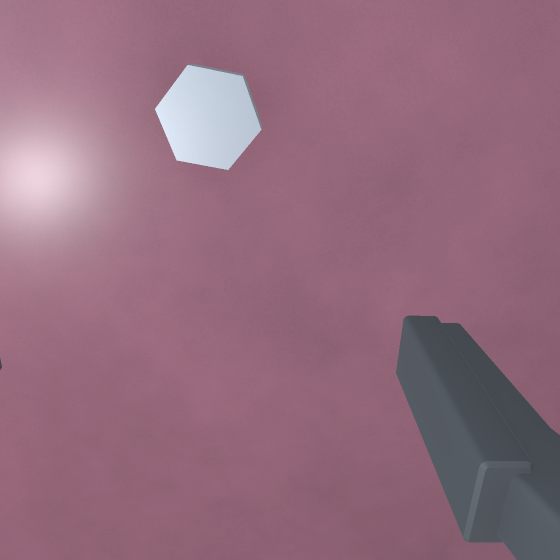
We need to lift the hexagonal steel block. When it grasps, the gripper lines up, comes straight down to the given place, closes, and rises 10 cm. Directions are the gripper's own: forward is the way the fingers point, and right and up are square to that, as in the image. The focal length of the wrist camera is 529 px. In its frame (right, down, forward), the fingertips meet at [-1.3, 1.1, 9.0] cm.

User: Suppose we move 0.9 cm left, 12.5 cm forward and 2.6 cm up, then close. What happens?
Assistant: It's held firmly, and lifts cleanly.
